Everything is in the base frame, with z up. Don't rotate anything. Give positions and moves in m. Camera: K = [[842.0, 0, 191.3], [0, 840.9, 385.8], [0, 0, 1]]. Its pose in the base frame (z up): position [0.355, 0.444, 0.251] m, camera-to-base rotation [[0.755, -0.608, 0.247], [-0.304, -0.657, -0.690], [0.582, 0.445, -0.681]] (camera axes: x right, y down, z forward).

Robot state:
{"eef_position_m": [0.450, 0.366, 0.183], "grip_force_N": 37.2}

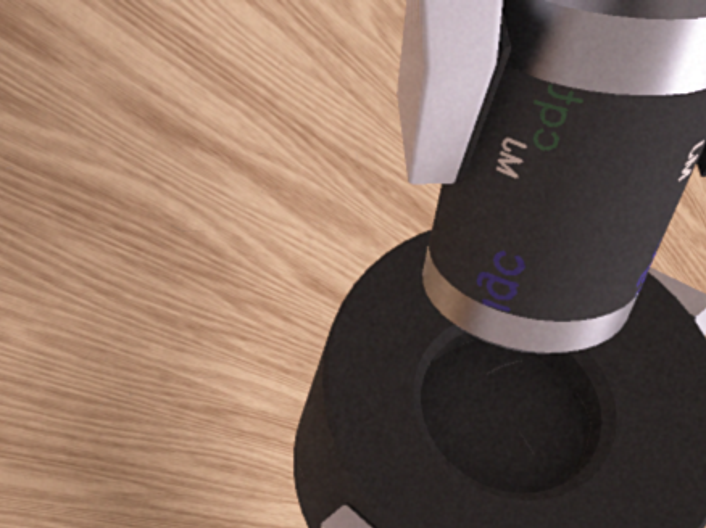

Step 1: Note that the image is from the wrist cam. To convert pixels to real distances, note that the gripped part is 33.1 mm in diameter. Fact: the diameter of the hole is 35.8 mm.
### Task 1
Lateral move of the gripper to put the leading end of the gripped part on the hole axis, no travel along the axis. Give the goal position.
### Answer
[0.451, 0.361, 0.193]
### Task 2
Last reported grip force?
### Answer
37.2 N
